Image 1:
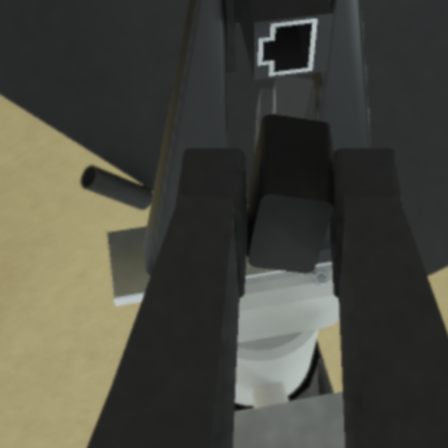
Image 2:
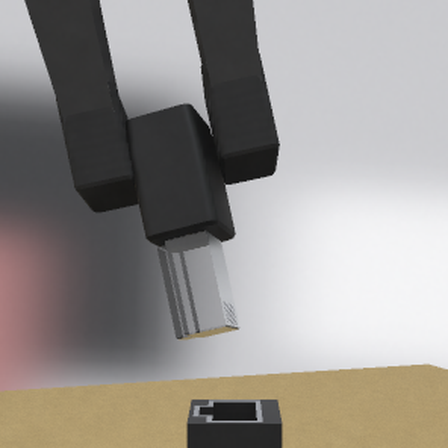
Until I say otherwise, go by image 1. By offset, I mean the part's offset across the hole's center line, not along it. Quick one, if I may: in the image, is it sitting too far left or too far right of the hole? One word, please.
left

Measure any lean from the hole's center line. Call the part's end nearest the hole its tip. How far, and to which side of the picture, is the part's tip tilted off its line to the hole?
9° to the right

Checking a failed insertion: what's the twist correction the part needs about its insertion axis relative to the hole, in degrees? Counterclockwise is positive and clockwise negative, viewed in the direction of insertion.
9°

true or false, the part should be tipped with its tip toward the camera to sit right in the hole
true

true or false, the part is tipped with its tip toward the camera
false
